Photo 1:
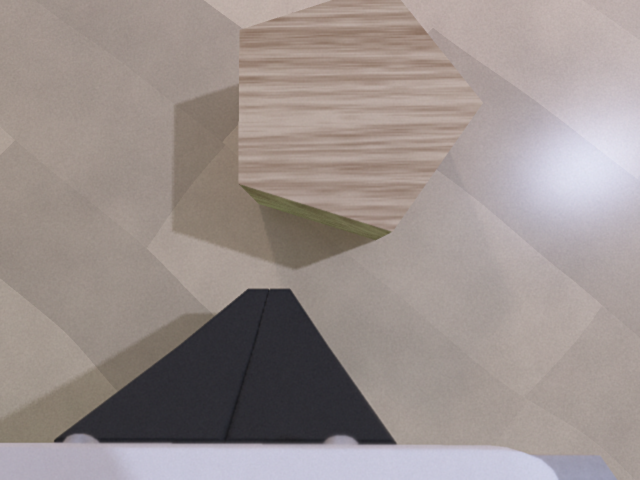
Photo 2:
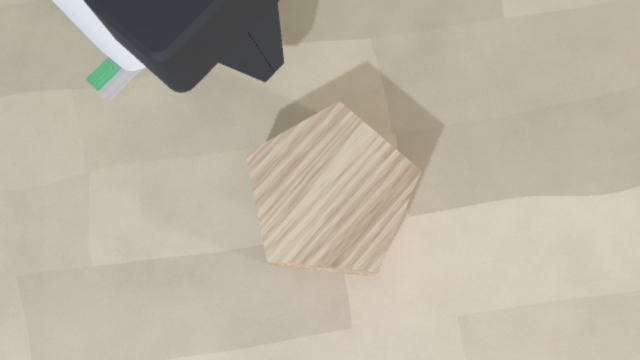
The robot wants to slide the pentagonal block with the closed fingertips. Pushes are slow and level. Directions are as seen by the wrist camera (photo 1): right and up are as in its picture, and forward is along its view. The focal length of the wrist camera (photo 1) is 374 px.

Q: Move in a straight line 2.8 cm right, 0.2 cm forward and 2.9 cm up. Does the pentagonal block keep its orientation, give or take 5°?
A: No

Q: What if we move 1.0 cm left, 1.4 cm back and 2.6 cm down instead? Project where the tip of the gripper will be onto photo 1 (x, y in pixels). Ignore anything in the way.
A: (220, 410)

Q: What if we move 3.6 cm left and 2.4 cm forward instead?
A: (174, 285)
